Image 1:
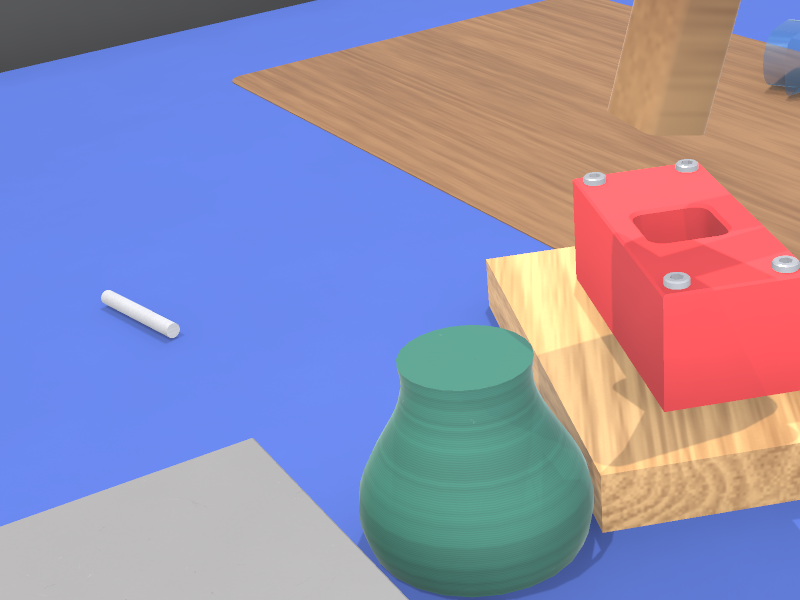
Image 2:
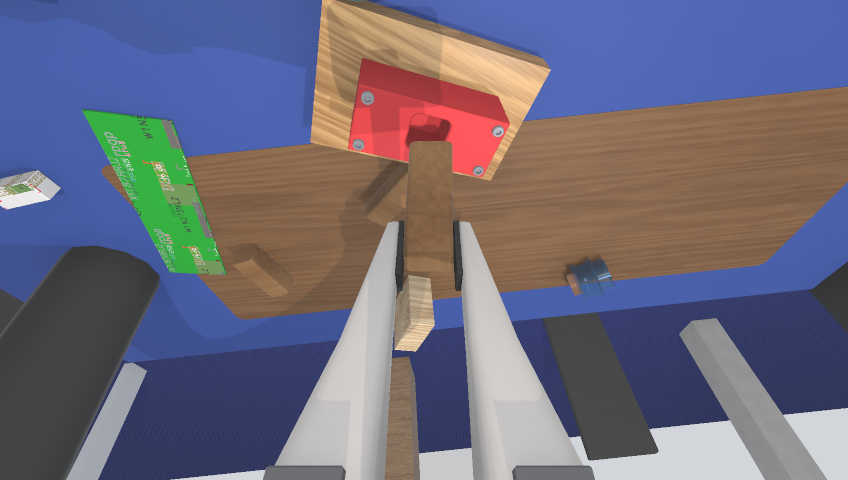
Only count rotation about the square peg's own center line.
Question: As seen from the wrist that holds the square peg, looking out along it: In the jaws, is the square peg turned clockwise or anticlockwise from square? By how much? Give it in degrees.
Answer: 2° anticlockwise
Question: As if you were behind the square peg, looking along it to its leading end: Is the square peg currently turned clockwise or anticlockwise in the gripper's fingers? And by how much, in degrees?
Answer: 2° anticlockwise
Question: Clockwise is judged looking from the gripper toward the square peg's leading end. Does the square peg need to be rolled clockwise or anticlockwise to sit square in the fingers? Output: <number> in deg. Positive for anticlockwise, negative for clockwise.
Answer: -2
